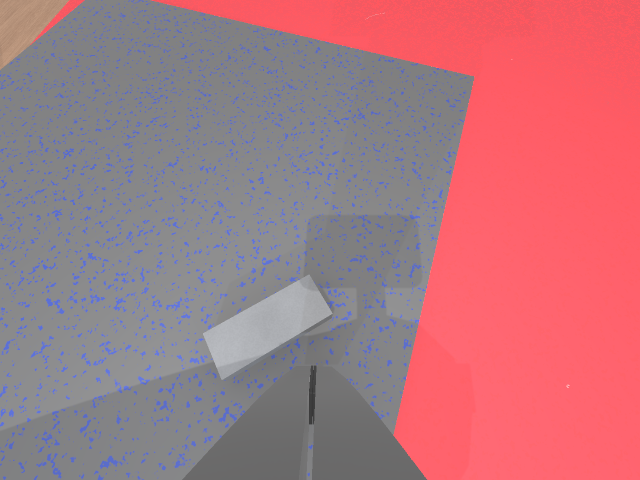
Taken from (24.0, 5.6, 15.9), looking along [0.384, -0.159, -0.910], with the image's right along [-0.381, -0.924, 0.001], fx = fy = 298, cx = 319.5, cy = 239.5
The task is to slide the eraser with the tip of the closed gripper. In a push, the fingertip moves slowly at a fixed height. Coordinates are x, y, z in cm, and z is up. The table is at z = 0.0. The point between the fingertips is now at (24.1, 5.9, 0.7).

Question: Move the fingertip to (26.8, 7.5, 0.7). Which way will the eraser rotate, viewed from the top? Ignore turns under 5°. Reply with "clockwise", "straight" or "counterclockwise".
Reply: clockwise
